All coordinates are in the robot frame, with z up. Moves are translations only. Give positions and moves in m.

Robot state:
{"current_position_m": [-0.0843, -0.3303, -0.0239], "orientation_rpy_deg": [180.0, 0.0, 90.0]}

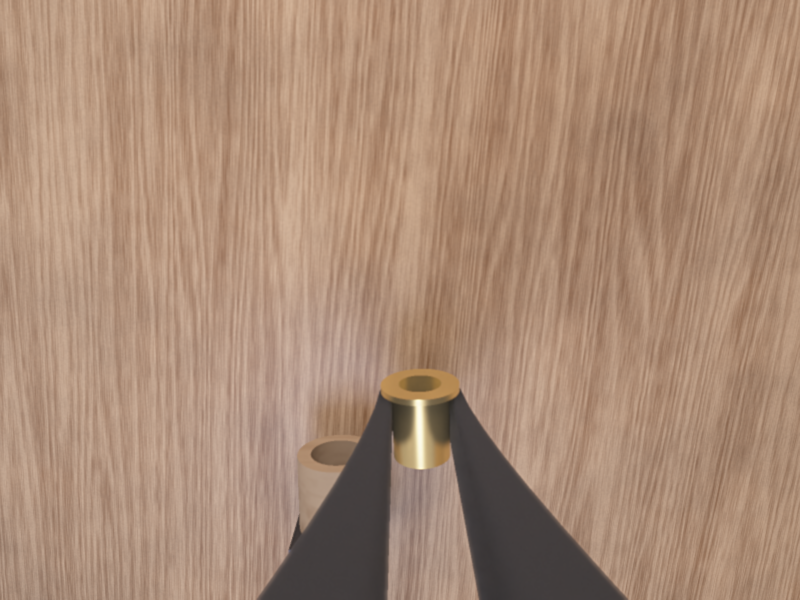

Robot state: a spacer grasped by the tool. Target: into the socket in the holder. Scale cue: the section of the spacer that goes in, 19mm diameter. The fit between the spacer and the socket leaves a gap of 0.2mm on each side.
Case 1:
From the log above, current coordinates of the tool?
[-0.0843, -0.3303, -0.0239]

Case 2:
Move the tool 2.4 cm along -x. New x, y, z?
[-0.1083, -0.3303, -0.0239]
